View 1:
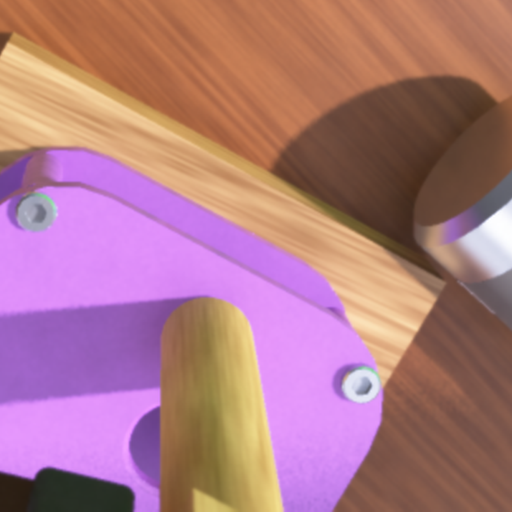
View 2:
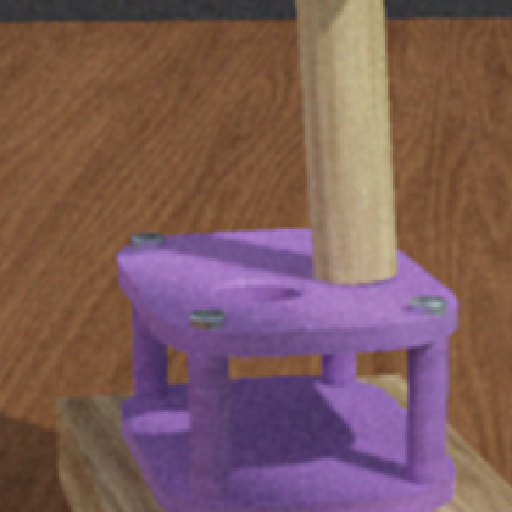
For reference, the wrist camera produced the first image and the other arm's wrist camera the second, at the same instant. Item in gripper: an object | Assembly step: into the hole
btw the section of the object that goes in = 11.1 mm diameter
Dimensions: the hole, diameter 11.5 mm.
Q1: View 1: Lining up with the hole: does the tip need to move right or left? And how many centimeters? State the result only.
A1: 0.6 cm left
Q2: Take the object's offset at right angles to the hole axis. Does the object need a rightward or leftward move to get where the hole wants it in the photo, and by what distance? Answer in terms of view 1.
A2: Leftward, 6 mm
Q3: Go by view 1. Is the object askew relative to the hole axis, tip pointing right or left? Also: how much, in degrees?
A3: 3 degrees right
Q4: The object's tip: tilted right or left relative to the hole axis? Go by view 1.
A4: Right
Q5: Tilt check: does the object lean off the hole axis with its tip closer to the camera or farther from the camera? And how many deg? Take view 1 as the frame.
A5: 2 degrees closer
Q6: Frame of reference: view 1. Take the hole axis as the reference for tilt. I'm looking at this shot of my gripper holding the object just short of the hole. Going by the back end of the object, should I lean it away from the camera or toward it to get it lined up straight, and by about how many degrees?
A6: Toward the camera, 2°
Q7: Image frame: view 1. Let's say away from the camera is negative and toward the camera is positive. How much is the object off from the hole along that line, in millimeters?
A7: +13 mm
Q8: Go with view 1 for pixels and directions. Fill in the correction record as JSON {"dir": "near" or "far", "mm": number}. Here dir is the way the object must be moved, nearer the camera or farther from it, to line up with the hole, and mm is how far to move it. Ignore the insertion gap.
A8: {"dir": "far", "mm": 13}
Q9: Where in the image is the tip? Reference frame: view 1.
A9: [207, 340]
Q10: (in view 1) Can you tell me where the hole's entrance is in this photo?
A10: [176, 449]
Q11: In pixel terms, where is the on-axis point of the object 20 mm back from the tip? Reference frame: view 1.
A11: [212, 409]
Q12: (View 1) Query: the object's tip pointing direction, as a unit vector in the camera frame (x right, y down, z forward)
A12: [-0.03, -0.20, 0.98]
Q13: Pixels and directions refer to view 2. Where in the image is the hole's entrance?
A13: [258, 290]
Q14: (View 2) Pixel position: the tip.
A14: [355, 273]
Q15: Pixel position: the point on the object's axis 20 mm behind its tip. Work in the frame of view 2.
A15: [346, 124]
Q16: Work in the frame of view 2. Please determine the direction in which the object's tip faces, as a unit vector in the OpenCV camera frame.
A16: [0.09, 0.97, 0.24]
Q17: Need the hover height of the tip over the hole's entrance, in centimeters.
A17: 0.0
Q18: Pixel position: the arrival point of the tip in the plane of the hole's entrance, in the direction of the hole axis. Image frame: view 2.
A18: [355, 277]
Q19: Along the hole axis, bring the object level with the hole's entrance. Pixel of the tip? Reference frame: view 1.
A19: [206, 339]
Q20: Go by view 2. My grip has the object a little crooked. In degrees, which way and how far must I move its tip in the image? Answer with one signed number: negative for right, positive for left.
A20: 3°
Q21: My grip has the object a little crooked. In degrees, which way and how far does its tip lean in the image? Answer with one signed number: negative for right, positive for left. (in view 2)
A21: -3°
